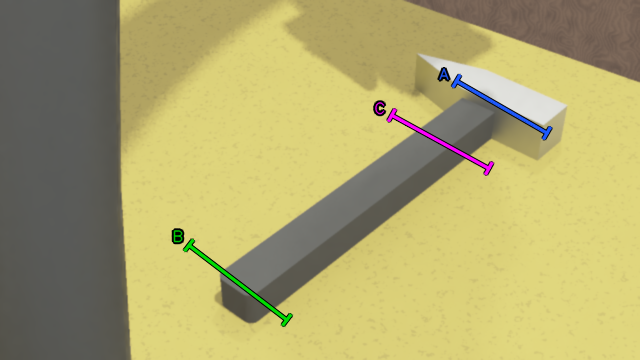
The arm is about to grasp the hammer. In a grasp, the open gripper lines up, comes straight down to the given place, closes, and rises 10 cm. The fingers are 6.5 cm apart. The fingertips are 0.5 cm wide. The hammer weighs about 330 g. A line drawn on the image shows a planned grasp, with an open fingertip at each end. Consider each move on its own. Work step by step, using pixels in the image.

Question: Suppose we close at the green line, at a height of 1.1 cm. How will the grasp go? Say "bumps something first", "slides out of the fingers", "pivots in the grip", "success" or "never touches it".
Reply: Open fingertips: (189, 245) and (286, 319)
Way in: clear.
The fingers overlap it by 0.6 cm from their tips.
Width at the pads: 2.0 cm
Once gripped, the pads press on it head-on.
Weight: about 330 g
Center of mass: (481, 116), 17.3 cm horizontally from the middle of where it's gripped
That's more twist than the pads can resist.
Answer: pivots in the grip

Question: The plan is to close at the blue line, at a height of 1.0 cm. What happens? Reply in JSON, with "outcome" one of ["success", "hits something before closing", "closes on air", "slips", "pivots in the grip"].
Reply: Open fingertips: (456, 81) and (546, 133)
Way in: a finger hits the hammer at (548, 116).
Answer: {"outcome": "hits something before closing"}
